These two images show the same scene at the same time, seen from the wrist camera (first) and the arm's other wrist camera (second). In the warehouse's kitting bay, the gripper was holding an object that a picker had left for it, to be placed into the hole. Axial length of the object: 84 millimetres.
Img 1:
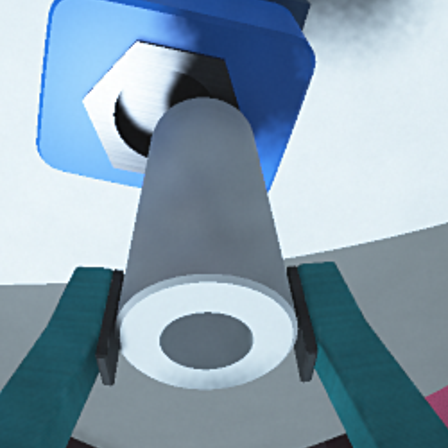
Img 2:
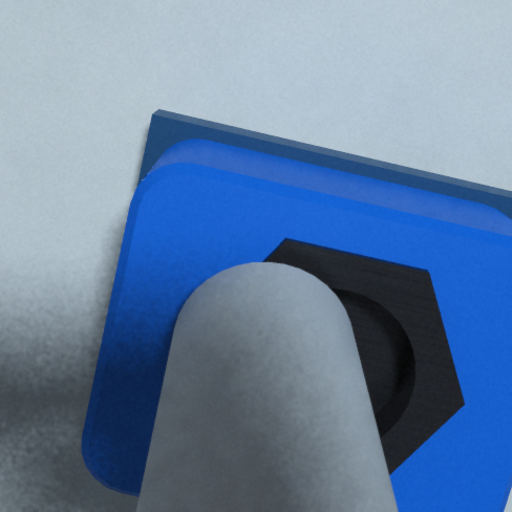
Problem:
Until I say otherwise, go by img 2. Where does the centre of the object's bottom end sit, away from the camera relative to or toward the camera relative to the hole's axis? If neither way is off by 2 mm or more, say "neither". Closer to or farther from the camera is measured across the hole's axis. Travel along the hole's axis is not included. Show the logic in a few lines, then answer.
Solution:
Img 2: tip at (263, 346), hole at (326, 373)
Img 1: tip at (202, 145), hole at (165, 118)
Let g be the gap along the axis, d the offset away from img 2's camera, and s the offset to the right in img 2
s ≈ -11.6 mm
In img 2 it looks -7.5 mm out along the axis: 0.4 g + 0.91 d + 0.08 s = -7.5
In img 1 it looks 7.6 mm out along the axis: 0.49 g - 0.84 d + 0.23 s = 7.6
Solving: g = 4.9 mm, d = -9.4 mm
Answer: Toward
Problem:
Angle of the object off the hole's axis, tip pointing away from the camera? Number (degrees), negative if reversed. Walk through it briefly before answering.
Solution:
If it were straight, the object would be seen about 21° from end-on
It's seen about 27° from end-on
Its rear end leans 27 - 21 = 6° away from the camera, so its tip points toward the camera
Answer: -6
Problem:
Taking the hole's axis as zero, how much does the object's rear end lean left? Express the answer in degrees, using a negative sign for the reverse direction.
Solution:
1
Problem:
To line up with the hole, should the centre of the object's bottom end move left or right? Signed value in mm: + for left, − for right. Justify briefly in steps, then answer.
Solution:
Tip at (263, 346), hole at (326, 373)
Gap along the axis ≈ 5.1 mm
Pushed straight in, it lands at (262, 336)
Its miss has a component of 58.6 px left
Scale that way ≈ 5.04 px/mm
Offset = 58.6 / 5.04 = 11.6 mm
Answer: -11.6
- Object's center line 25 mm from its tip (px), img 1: (203, 184)
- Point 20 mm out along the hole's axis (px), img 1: (161, 150)
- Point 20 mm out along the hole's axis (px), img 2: (336, 418)
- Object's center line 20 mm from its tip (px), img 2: (264, 400)
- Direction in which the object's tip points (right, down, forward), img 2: [0.00, -0.31, 0.95]
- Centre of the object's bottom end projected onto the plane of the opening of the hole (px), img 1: (202, 137)
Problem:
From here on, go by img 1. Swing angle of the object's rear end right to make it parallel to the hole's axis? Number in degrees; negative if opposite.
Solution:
0
